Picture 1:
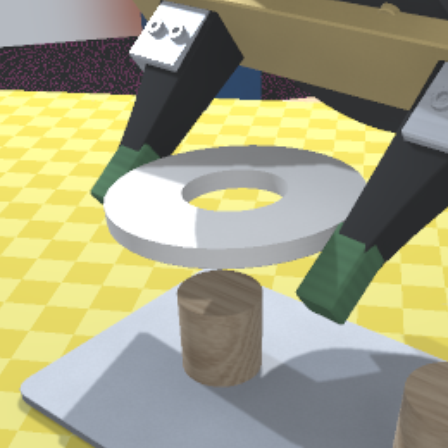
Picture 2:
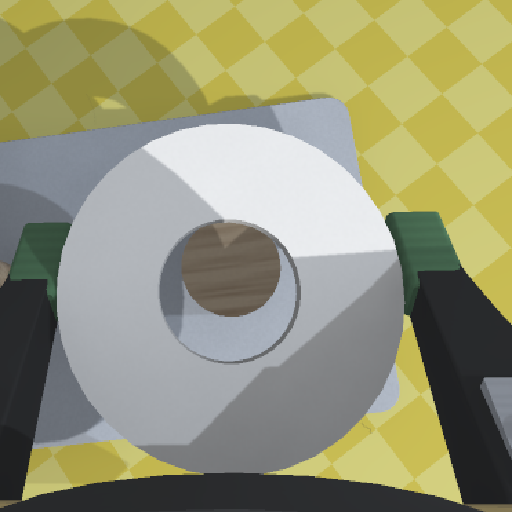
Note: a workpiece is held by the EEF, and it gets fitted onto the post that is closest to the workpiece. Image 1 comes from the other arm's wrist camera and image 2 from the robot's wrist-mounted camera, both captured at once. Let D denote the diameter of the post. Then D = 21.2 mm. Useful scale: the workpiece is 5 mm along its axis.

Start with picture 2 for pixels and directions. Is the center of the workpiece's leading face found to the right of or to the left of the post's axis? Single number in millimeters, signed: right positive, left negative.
-0.7

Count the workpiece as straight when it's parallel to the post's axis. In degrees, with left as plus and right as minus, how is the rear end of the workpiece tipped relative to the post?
-3°

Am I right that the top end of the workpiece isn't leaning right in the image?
No

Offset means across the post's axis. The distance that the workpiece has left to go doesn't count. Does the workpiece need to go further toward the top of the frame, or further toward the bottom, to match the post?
Further toward the top
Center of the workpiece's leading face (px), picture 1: [235, 208]
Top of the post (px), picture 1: [219, 292]
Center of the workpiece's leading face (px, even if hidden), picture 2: [227, 290]
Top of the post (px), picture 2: [230, 266]
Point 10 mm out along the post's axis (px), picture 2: [230, 263]
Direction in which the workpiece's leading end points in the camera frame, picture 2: [0.02, 0.19, 0.98]
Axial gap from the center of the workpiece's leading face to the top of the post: 20.4 mm
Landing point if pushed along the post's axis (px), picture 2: [227, 291]
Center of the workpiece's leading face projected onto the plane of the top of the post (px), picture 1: [237, 284]
